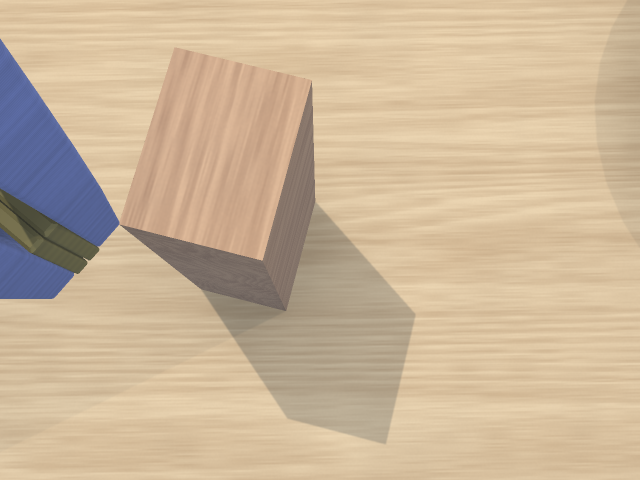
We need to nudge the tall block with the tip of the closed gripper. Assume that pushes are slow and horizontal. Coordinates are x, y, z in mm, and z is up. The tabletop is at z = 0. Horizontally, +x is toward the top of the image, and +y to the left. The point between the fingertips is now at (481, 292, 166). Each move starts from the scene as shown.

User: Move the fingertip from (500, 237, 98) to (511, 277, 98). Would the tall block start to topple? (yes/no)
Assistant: yes

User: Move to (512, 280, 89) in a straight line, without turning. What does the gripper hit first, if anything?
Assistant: The tall block
